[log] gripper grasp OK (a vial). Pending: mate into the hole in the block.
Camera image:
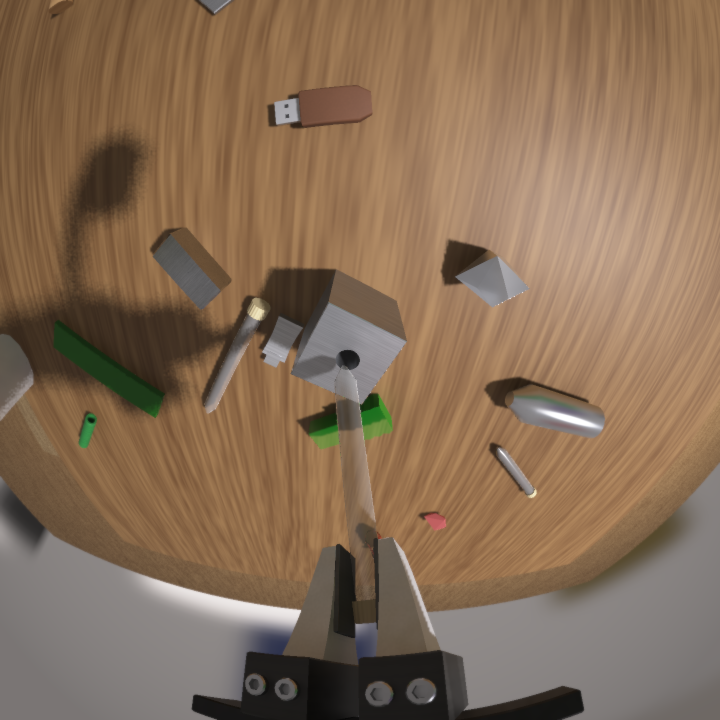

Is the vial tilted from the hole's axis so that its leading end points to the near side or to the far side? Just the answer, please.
Near side
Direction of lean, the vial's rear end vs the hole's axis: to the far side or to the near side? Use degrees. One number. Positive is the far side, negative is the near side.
+15
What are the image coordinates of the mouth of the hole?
(347, 360)
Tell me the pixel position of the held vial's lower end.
(343, 367)
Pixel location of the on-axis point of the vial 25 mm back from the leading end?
(349, 416)
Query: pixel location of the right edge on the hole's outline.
(359, 360)
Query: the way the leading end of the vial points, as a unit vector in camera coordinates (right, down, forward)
[-0.12, -0.75, 0.65]
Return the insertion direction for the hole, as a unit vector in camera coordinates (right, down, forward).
[-0.01, -0.56, 0.83]
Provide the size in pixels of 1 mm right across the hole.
2.3
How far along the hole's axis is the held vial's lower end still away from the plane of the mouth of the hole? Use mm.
5.3 mm
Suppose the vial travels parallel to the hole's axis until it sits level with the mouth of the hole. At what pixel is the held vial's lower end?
(344, 360)
